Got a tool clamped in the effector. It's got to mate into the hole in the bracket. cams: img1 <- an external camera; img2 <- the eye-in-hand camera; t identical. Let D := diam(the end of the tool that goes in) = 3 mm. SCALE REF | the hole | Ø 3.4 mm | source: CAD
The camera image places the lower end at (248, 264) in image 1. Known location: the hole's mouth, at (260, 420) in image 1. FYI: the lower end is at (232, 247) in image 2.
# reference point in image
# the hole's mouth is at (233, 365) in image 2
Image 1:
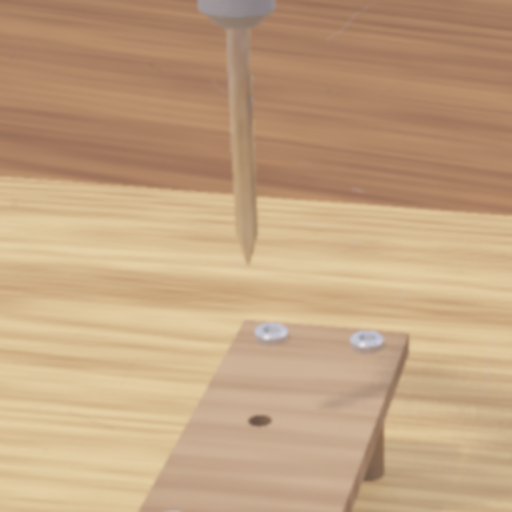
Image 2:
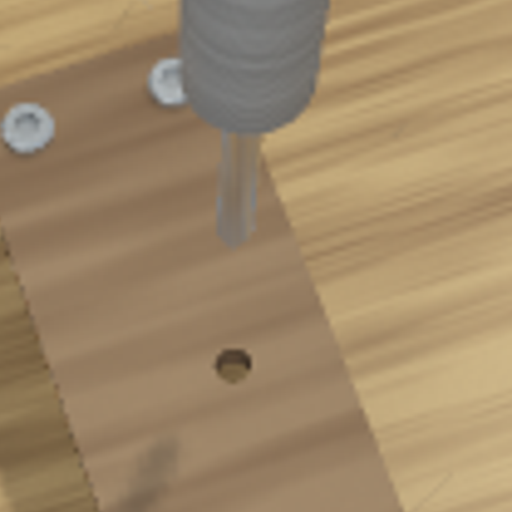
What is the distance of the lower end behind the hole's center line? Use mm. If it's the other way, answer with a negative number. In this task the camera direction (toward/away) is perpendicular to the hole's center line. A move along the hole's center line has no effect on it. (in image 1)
-0.6
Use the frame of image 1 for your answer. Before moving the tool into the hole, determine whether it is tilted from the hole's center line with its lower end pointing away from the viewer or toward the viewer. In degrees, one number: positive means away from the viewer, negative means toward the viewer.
-4.5
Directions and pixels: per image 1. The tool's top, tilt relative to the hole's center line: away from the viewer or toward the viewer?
away
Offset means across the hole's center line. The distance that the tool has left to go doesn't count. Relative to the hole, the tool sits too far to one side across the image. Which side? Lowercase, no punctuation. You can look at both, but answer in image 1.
left
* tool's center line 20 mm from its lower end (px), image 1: (241, 118)
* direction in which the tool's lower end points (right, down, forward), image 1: [-0.03, 0.91, 0.42]
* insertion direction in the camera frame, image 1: [-0.04, 0.87, 0.49]
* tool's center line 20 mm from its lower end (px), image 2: (241, 152)
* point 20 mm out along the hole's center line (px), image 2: (230, 277)
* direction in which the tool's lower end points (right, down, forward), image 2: [-0.04, 0.27, 0.96]
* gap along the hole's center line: 24.3 mm
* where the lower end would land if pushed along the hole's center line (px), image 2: (235, 357)
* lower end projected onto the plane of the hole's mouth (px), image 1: (255, 423)
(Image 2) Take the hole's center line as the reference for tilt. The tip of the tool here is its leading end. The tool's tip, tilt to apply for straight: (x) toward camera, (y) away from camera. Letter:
x
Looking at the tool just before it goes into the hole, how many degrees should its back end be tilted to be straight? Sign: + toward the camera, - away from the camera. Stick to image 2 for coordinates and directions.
-3.8°
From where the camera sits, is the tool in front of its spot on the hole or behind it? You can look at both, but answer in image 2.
behind
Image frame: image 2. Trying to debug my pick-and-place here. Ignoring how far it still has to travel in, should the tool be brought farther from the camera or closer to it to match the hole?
Closer
